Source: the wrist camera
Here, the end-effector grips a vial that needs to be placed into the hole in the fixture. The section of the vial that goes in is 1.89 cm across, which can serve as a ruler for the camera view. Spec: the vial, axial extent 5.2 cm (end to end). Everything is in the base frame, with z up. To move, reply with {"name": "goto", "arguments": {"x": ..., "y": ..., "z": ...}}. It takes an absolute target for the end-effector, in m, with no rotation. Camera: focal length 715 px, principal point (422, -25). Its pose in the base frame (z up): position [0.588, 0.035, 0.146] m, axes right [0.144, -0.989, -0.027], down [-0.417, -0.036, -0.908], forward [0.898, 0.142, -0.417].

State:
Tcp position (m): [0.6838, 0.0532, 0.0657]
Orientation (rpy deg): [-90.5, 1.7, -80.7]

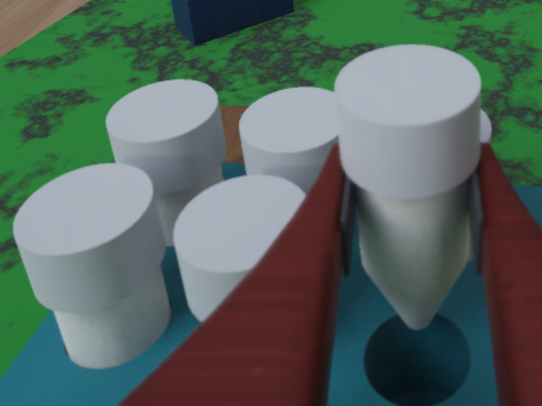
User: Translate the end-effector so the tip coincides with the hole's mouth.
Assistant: {"name": "goto", "arguments": {"x": 0.6788, "y": 0.0526, "z": 0.0622}}
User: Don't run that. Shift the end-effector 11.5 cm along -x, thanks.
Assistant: {"name": "goto", "arguments": {"x": 0.5688, "y": 0.0532, "z": 0.0657}}
